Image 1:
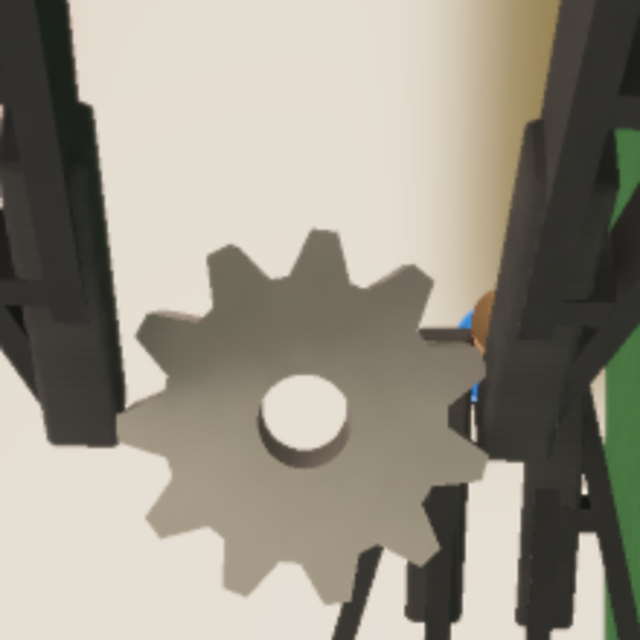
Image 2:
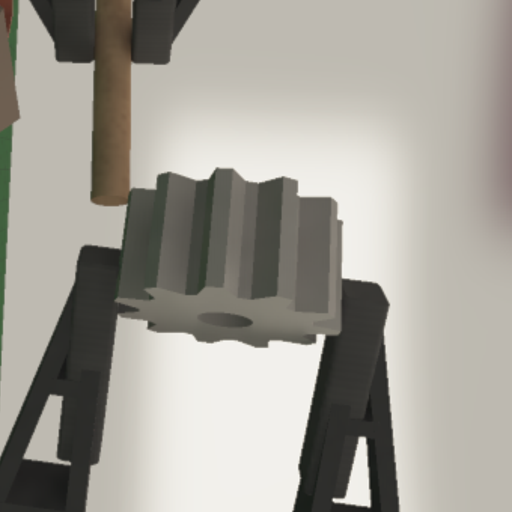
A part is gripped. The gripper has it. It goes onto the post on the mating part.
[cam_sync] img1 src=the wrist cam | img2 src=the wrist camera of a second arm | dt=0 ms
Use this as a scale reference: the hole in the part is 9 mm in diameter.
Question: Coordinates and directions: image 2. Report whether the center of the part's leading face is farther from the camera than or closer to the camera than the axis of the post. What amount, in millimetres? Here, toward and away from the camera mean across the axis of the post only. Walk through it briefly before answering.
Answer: Leading end at [233, 212], post at [110, 201]
Gap along the axis ≈ 4.4 mm
Pushed straight on, it lands at [232, 186]
Its miss has a component of 13.7 px closer to the camera
Scale that way ≈ 1.6 px/mm
Offset = 13.7 / 1.6 = 8.6 mm
=> Closer, 8.6 mm
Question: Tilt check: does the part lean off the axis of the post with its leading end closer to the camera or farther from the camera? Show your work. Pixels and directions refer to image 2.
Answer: If it were straight, the part would be seen about 75° from end-on
It's seen about 69° from end-on
Its back end leans 75 - 69 = 6° closer to the camera, so its leading end points farther from the camera
=> Farther
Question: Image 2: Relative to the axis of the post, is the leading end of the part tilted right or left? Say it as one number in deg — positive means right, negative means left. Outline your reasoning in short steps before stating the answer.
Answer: Leading end at [233, 212]
10 mm back along its center line: [228, 268]
If it were straight, that would be at [235, 270]
The difference has a component of 6.8 px left
At about 6.11 px/mm, that's 6.8 / 6.11 = 1.1 mm
Its back end leans asin(1.1 / 10) = 6° that way, so its leading end points right
=> 6
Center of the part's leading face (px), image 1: [304, 407]
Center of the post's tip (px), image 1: [504, 321]
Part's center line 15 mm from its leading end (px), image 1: [304, 419]
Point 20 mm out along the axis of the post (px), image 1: [505, 305]
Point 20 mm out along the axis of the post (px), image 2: [108, 312]
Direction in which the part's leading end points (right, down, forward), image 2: [0.13, -0.90, 0.42]
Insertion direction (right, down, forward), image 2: [0.01, -0.94, 0.33]
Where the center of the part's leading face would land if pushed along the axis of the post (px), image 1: [309, 408]
